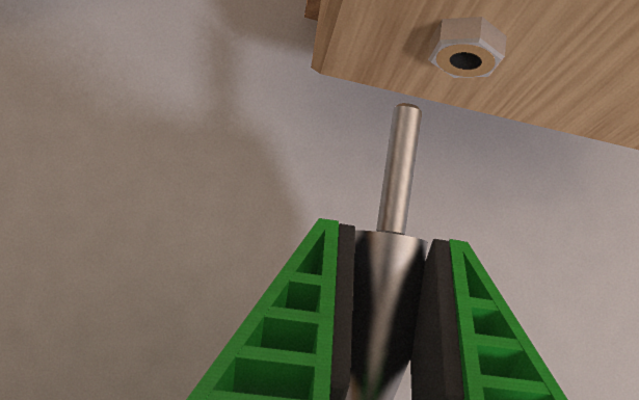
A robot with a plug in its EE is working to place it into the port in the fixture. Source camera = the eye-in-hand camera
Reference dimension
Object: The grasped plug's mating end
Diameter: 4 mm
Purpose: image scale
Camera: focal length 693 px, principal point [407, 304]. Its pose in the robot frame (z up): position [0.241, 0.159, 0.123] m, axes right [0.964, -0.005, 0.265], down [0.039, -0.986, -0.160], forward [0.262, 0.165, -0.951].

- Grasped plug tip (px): [408, 106]
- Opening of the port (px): [465, 60]
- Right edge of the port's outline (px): [481, 62]
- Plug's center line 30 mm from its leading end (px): [377, 323]
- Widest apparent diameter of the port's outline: 33 px
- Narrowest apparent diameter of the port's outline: 18 px
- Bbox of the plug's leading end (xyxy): [398, 103, 418, 109]
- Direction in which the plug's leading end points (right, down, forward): [0.14, -0.99, 0.00]
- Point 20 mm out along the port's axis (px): [451, 195]
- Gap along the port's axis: 8 mm
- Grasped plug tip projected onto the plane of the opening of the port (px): [414, 52]
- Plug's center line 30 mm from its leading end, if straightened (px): [382, 321]
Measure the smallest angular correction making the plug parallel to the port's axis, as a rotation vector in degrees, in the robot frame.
[-11, 1, -1]
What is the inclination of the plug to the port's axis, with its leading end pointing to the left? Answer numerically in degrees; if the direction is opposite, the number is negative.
-2
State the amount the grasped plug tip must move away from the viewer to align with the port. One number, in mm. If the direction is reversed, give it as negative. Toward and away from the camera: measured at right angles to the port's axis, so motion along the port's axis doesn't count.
+1
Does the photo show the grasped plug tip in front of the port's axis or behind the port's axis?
In front
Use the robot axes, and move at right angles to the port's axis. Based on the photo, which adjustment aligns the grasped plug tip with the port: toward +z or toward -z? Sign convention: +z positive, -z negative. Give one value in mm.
+1
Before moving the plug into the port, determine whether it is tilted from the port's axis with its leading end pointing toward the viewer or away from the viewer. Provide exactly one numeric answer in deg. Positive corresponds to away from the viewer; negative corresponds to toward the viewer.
-11
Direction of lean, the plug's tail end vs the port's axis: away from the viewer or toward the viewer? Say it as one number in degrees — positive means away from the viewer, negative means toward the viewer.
+11
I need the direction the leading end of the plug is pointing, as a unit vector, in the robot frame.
[0.10, 0.98, 0.20]
